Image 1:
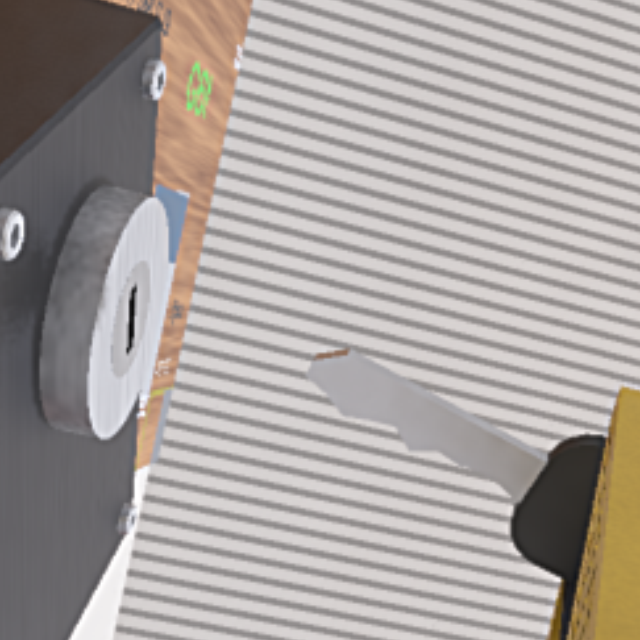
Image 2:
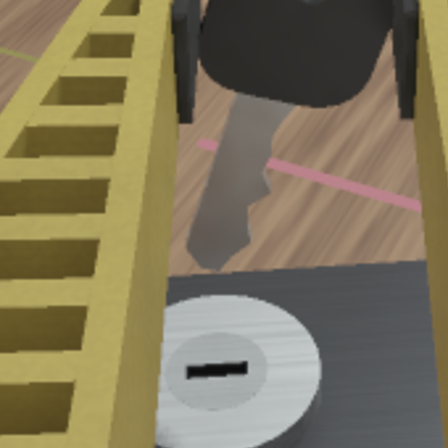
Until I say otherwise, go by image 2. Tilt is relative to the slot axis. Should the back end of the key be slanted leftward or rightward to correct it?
It should be slanted leftward.
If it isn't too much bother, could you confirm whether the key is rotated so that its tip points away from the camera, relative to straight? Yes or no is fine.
Yes
